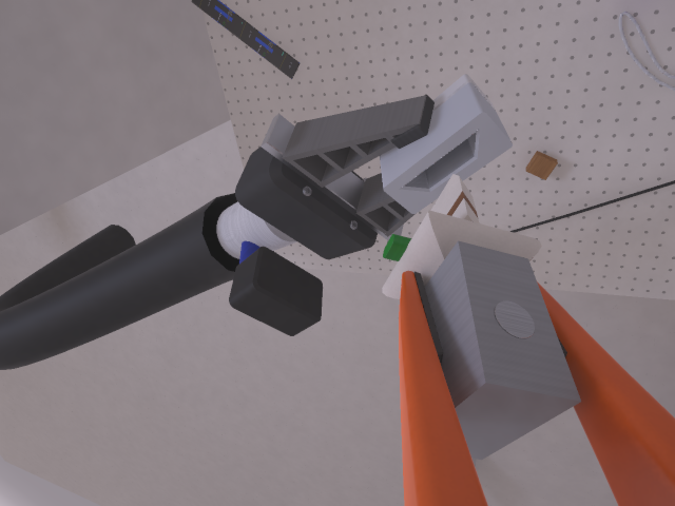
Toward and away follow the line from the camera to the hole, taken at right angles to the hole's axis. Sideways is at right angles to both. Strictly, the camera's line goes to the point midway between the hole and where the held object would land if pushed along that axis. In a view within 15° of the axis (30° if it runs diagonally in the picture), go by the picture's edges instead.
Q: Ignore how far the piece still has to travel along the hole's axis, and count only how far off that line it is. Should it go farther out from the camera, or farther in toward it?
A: Farther out from the camera, 1.7 mm.
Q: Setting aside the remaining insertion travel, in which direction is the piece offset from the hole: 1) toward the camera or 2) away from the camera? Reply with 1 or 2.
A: 1
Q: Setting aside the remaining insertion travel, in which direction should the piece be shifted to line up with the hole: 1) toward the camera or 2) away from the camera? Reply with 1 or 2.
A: 2
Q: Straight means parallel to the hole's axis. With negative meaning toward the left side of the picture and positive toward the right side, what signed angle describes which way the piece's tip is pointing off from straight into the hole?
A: +3°
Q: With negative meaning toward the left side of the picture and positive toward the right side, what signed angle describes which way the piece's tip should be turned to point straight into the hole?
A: -3°
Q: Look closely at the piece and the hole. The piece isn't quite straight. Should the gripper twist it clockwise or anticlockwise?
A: clockwise
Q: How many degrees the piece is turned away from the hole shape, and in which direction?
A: 27° counterclockwise
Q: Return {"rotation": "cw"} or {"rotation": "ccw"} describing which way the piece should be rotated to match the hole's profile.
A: {"rotation": "cw"}
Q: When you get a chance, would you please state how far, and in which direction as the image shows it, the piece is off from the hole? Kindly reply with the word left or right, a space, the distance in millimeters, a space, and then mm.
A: left 3.8 mm
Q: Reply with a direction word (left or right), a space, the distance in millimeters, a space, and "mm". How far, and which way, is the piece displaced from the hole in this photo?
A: left 3.8 mm
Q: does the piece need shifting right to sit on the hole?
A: yes
